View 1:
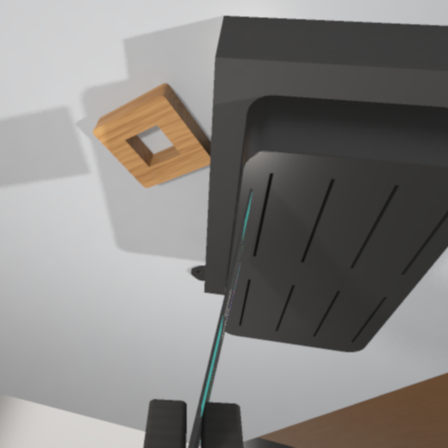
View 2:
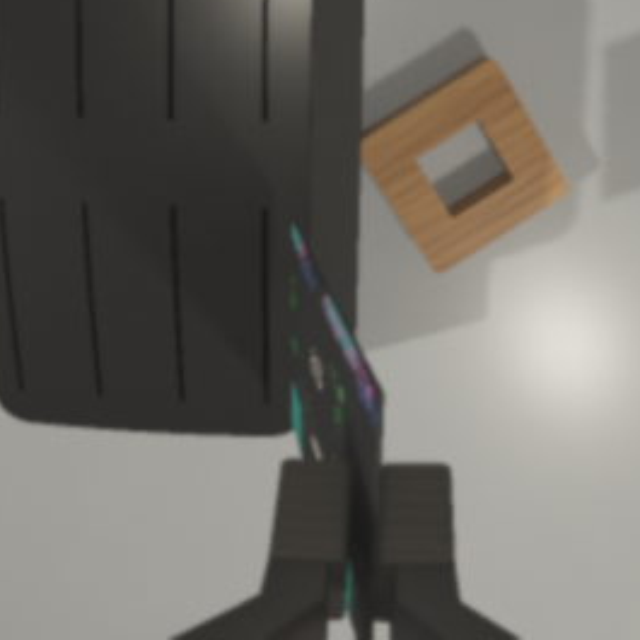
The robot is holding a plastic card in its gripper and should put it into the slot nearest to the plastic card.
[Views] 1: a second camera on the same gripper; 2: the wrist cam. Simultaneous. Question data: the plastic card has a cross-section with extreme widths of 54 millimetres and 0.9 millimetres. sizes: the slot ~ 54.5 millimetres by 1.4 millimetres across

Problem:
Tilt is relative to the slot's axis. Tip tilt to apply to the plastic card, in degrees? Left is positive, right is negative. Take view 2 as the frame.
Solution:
-7°
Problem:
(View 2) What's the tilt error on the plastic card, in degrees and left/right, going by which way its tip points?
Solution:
7° left
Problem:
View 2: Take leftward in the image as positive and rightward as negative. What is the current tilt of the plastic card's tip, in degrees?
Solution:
7°
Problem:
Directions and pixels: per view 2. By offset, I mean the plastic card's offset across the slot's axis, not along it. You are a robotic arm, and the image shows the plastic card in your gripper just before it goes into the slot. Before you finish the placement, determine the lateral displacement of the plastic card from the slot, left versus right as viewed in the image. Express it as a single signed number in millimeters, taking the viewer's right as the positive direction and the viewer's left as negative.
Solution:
+7.1 mm
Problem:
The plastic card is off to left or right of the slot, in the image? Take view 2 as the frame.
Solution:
Right
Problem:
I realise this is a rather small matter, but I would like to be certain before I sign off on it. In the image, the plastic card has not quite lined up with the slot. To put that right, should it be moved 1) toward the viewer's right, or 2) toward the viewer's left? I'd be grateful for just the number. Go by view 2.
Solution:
2
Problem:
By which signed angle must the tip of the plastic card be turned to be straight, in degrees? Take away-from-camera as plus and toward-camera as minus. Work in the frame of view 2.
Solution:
-3°
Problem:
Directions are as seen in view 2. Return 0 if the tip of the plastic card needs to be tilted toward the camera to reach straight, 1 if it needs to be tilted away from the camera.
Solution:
0
